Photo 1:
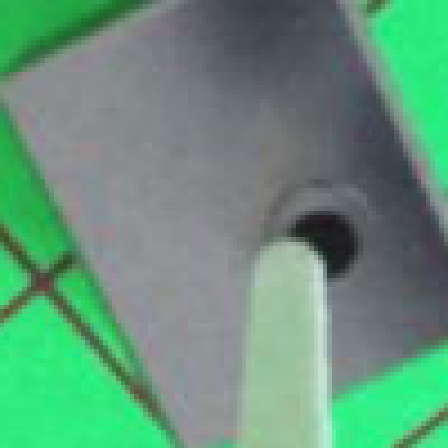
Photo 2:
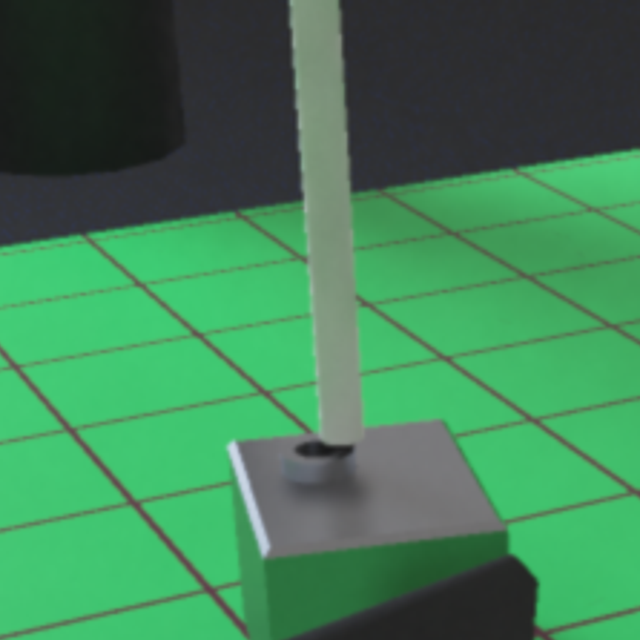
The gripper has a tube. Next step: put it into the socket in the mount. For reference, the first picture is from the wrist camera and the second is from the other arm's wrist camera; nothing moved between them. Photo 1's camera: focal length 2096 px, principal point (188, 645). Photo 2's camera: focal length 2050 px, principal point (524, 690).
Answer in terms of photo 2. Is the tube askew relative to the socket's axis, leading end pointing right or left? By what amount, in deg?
0°
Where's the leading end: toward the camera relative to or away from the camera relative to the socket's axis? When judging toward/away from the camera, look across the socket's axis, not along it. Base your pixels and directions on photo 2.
Away
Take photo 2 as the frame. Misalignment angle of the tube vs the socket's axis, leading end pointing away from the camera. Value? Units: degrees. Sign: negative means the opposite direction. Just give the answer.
0
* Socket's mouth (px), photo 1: (322, 245)
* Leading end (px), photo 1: (288, 274)
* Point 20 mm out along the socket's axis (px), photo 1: (324, 292)
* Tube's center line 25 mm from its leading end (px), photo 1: (286, 337)
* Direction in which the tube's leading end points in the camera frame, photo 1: [0.05, -0.40, 0.92]
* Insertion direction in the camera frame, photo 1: [0.05, -0.40, 0.92]
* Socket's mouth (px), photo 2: (317, 449)
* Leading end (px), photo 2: (342, 437)
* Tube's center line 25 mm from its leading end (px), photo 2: (332, 286)
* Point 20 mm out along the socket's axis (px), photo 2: (309, 329)
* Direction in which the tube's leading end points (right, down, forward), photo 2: [0.02, 0.87, 0.49]
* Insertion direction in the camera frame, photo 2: [0.02, 0.87, 0.49]
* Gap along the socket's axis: 1.2 mm
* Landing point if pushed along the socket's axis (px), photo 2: (343, 444)
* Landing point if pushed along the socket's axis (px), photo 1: (288, 271)
